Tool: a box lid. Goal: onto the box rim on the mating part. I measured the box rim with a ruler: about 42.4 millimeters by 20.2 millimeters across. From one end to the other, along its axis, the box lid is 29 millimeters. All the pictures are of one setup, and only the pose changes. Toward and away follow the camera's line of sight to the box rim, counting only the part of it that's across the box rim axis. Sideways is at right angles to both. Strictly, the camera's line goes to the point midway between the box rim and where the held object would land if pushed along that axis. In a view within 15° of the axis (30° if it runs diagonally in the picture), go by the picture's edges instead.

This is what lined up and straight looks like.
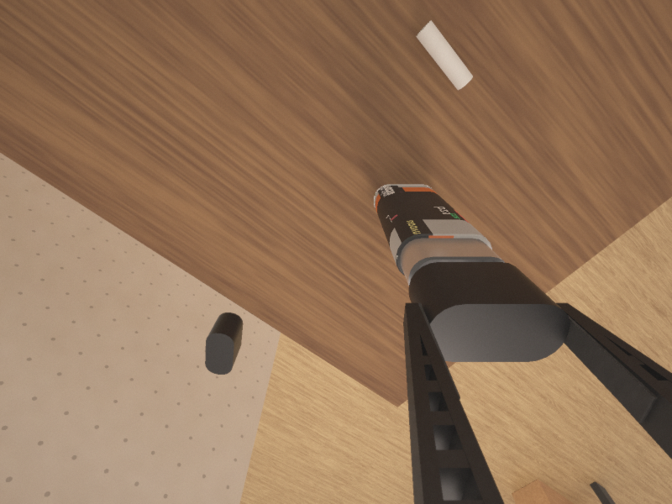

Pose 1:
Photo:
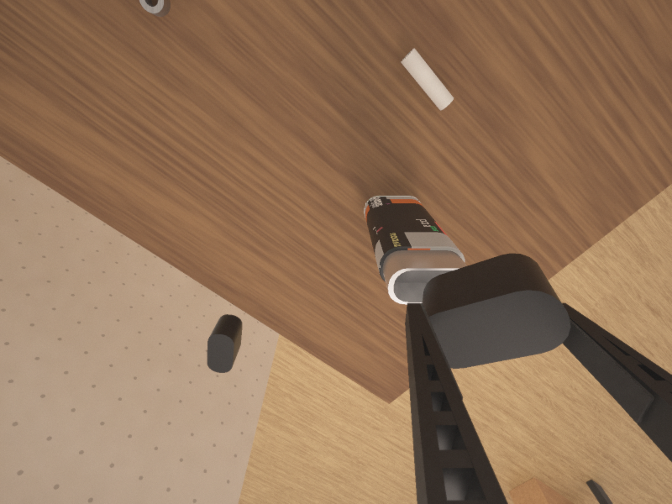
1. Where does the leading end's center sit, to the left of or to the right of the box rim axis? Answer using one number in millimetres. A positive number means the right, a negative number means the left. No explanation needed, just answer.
+17
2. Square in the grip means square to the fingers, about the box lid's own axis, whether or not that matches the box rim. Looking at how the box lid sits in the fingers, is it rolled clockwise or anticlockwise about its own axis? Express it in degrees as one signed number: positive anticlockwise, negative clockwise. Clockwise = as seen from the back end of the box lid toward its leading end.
+28.9

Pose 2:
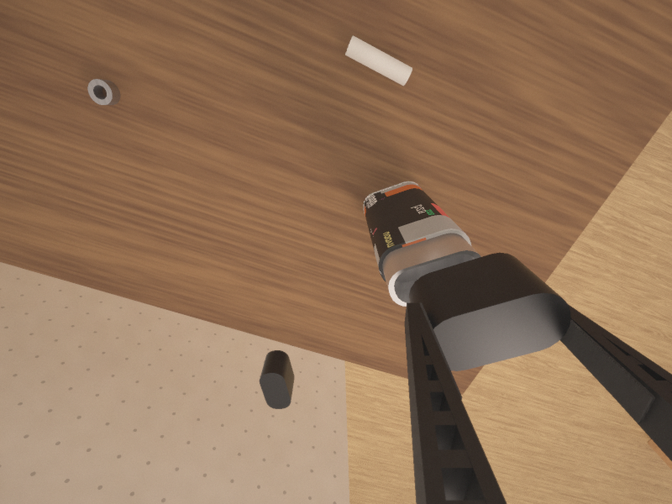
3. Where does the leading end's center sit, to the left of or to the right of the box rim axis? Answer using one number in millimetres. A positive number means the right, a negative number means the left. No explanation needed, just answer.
+8
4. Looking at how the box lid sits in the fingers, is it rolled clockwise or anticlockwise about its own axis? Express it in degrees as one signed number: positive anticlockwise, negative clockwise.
+19.9
